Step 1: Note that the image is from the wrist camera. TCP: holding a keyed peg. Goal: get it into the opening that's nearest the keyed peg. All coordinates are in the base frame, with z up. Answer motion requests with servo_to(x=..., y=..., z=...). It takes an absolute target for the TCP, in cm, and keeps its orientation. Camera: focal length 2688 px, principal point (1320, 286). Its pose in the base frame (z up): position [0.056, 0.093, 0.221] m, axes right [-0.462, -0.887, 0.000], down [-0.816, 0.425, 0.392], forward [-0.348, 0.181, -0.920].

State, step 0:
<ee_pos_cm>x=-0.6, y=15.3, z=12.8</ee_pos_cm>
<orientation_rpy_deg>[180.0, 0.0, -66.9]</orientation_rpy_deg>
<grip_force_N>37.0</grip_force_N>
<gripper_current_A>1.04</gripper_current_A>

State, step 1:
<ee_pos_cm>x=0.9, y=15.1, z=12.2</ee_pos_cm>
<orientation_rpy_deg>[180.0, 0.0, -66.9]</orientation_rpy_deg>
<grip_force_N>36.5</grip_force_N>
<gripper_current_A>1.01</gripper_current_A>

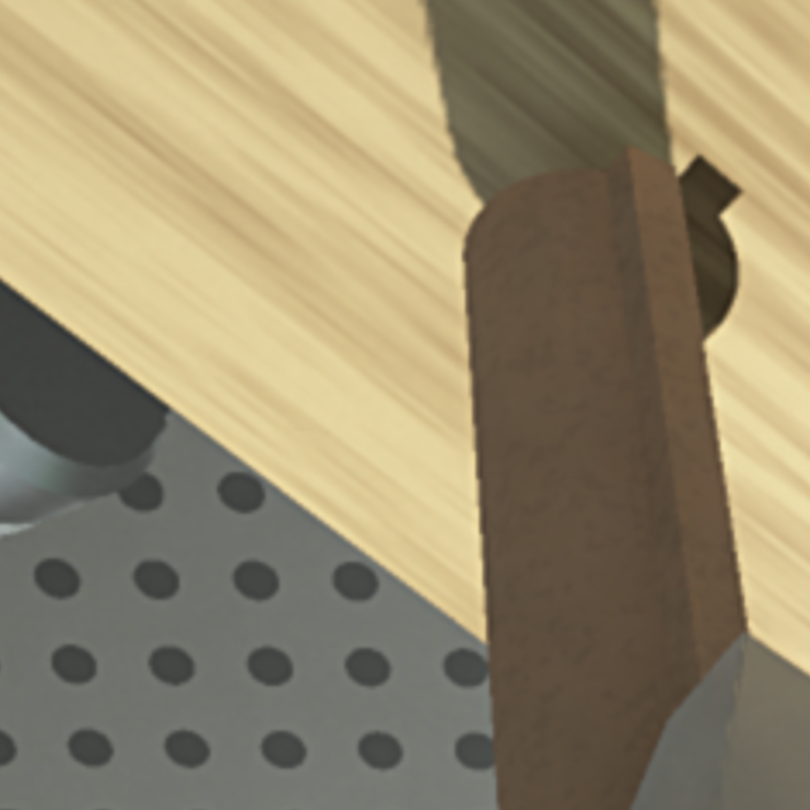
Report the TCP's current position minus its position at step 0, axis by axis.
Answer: x=1.5, y=-0.2, z=-0.6
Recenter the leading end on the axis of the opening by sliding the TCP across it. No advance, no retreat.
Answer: servo_to(x=0.5, y=15.1, z=12.2)
